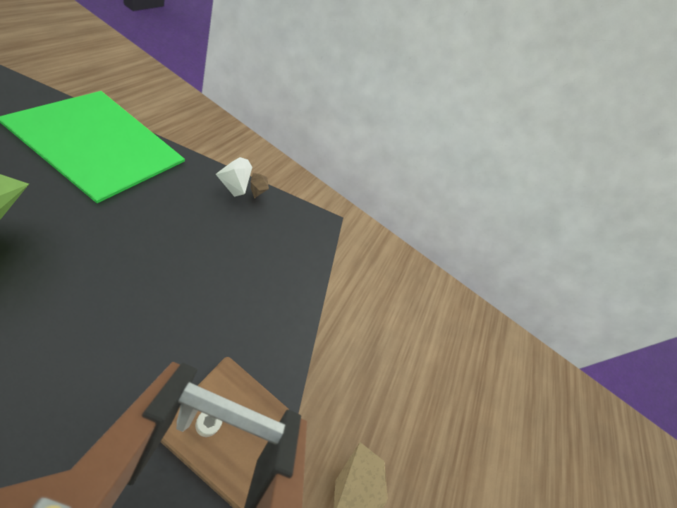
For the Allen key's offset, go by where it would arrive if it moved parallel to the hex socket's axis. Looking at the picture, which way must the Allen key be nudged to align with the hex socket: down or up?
Up
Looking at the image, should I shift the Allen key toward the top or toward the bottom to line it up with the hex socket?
Shift it toward the top of the image.
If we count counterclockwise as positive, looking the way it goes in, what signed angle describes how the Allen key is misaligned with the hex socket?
16.2°
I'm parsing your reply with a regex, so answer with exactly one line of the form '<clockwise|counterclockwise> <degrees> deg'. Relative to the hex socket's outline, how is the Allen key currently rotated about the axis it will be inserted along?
counterclockwise 16.2 deg
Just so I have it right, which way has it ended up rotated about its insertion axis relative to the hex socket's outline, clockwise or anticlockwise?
Anticlockwise
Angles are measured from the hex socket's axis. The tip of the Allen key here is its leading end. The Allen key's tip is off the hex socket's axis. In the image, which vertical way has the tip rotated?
Up
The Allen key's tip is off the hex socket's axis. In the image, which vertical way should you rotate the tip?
Down
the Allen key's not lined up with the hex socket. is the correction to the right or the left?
to the right
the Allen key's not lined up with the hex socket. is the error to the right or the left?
to the left
